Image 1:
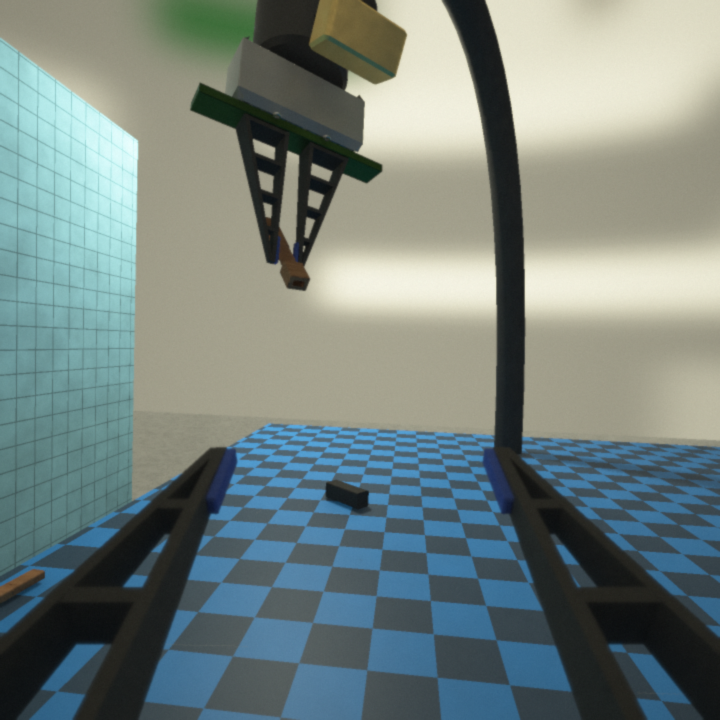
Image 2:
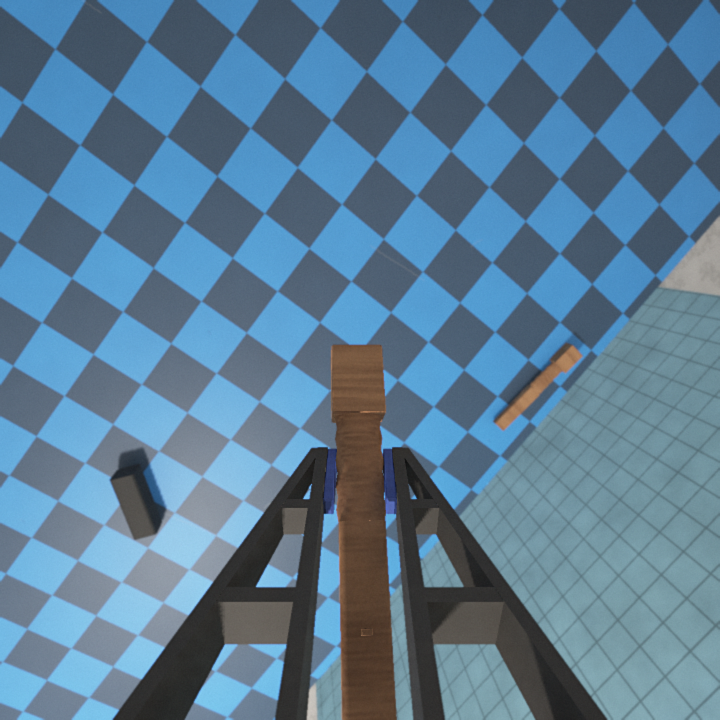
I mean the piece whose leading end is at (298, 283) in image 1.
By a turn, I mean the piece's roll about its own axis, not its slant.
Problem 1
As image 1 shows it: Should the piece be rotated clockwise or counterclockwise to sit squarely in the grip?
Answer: Clockwise
